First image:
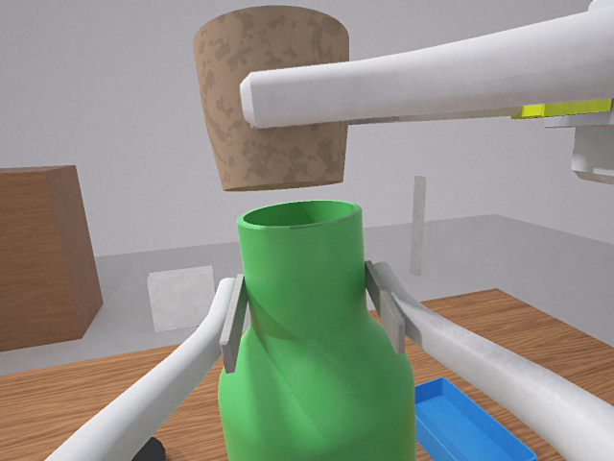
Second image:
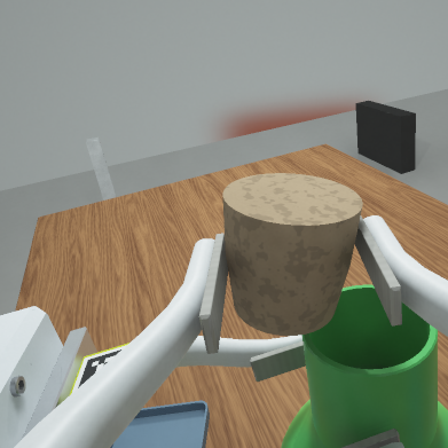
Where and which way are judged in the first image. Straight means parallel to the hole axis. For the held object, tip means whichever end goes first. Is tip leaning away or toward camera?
toward
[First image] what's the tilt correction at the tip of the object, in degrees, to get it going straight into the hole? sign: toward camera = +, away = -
-10.5°
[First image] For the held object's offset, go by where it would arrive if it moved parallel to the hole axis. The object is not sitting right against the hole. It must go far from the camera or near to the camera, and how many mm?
Far from the camera, by 20.2 mm.
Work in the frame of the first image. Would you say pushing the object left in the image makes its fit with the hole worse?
Yes
